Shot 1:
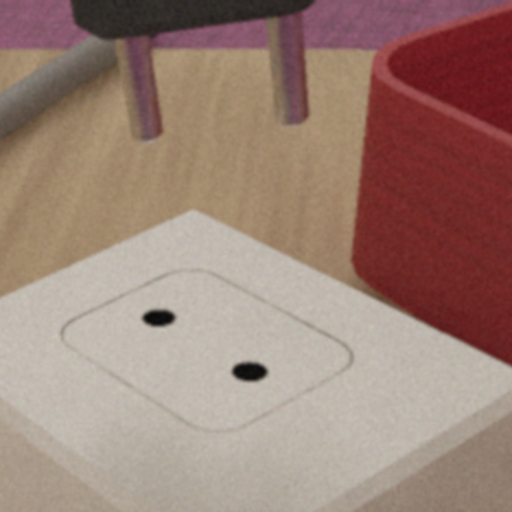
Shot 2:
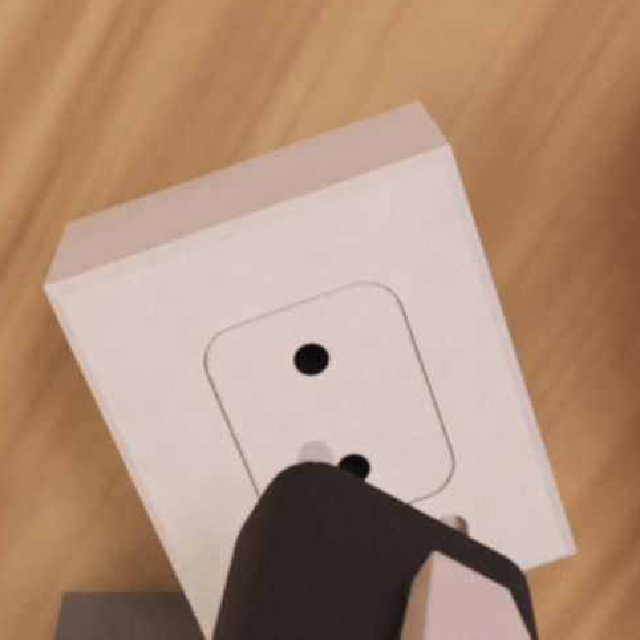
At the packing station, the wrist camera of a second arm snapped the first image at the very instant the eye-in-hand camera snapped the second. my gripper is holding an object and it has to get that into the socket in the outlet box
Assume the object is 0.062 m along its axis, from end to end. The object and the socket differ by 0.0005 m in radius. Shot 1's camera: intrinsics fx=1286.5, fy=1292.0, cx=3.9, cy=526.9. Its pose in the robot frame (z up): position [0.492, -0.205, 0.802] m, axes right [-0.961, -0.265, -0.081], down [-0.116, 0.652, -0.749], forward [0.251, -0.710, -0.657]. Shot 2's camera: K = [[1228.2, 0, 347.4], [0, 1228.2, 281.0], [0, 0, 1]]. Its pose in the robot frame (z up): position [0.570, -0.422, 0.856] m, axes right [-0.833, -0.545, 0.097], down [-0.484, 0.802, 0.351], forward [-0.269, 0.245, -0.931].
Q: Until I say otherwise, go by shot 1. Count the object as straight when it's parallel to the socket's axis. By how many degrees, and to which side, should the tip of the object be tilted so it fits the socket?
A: 8° to the left
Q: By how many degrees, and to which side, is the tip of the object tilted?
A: 8° to the right
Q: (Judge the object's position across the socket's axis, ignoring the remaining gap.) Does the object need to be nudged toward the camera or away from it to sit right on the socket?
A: Toward it
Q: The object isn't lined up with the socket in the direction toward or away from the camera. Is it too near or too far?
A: Too far
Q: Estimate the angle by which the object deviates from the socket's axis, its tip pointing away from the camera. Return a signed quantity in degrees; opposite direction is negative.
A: 1
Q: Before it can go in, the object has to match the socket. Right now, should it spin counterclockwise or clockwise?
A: clockwise
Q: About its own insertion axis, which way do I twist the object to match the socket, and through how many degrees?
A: Clockwise, through 42 degrees.
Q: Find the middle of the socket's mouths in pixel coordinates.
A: [202, 343]
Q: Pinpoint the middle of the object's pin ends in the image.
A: [219, 129]
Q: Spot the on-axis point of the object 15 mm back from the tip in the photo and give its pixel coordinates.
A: [205, 16]
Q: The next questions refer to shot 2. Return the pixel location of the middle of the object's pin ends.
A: [384, 491]
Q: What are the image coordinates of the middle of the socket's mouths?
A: [332, 415]
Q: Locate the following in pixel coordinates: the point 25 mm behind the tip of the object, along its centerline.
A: [381, 608]
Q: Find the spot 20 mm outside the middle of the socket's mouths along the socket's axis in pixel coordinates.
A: [346, 485]
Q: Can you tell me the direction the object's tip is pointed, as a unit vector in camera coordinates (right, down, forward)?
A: [0.04, -0.31, 0.95]
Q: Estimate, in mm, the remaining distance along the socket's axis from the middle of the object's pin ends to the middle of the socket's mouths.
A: 29.8 mm
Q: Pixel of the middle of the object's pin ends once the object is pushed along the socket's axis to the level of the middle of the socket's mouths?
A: [358, 386]
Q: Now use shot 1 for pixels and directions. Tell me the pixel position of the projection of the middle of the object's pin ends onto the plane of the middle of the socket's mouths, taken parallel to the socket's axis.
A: [213, 322]
